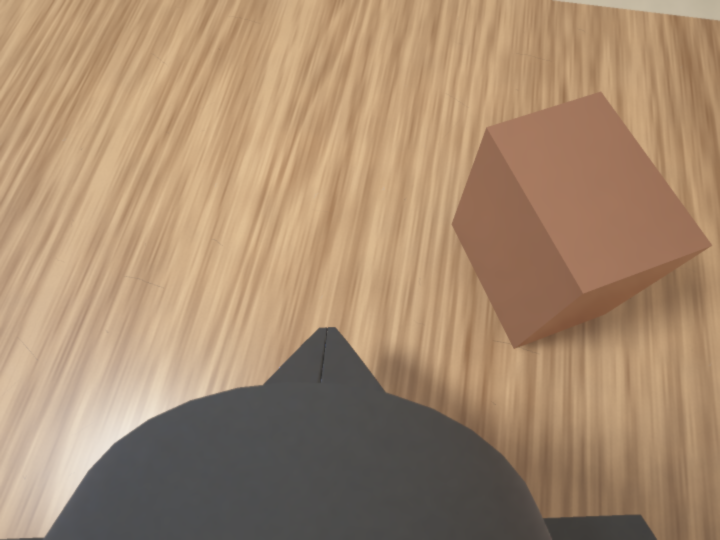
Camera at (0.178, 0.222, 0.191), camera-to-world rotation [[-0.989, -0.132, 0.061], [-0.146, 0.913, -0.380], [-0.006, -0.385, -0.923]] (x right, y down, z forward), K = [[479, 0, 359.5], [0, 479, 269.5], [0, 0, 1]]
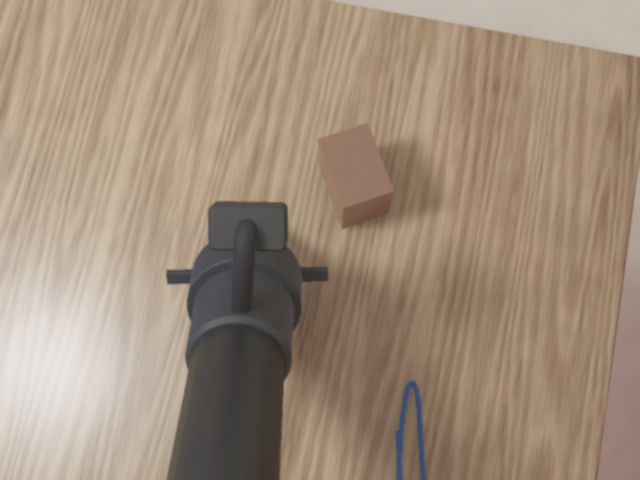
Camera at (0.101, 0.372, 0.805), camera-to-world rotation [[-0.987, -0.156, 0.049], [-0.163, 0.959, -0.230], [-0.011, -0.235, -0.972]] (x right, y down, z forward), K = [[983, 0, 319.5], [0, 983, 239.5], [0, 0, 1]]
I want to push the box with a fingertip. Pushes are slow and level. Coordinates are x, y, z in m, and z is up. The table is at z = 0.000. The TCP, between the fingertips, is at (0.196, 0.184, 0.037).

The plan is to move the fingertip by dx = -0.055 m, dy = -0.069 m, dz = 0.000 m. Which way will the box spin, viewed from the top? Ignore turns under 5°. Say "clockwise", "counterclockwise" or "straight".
clockwise

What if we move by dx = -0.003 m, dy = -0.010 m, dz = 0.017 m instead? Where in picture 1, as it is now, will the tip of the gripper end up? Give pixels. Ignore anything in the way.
(339, 292)

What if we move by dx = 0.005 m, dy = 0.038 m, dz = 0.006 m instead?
(288, 456)
